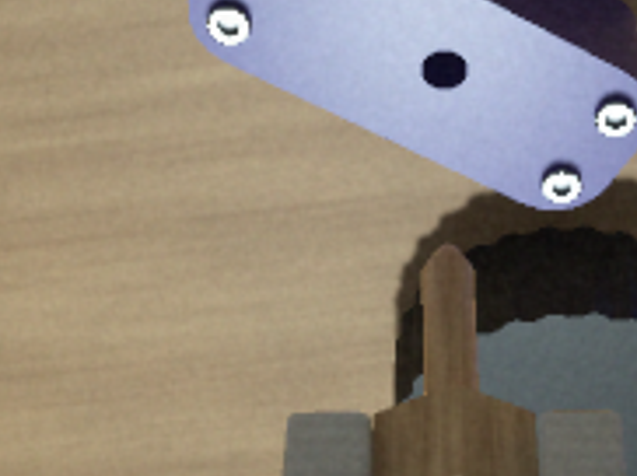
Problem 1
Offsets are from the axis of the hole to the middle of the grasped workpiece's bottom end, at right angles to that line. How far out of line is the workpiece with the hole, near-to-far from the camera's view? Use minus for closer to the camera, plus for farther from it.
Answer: +2.4 mm

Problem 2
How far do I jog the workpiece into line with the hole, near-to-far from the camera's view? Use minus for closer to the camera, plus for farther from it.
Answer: -2.4 mm

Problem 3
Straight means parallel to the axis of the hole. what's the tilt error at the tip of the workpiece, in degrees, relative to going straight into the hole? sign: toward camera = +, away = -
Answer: +5°

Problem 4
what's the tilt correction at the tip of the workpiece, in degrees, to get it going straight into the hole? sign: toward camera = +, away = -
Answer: -5°

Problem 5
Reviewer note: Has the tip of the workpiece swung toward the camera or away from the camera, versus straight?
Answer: The tip has swung 5° toward the camera.
